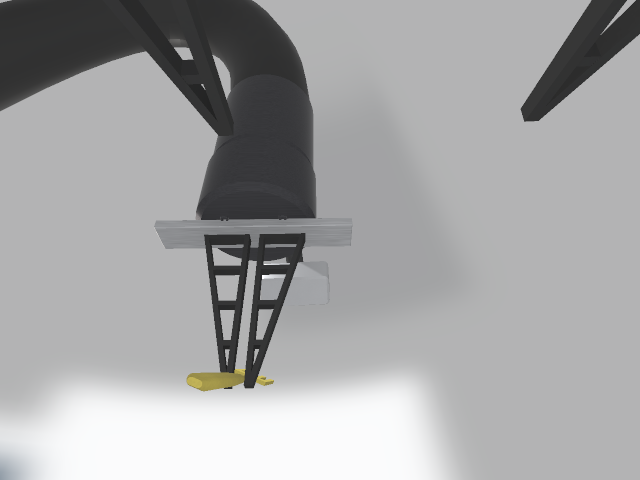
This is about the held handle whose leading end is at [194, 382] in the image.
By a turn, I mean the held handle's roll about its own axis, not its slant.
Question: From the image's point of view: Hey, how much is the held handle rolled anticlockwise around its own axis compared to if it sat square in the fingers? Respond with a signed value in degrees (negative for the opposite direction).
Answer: -22

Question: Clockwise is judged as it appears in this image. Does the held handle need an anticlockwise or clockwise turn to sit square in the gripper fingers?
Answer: anticlockwise

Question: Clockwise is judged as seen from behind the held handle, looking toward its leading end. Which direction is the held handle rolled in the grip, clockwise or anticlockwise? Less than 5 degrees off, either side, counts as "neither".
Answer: anticlockwise

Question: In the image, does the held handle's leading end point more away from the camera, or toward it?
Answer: toward
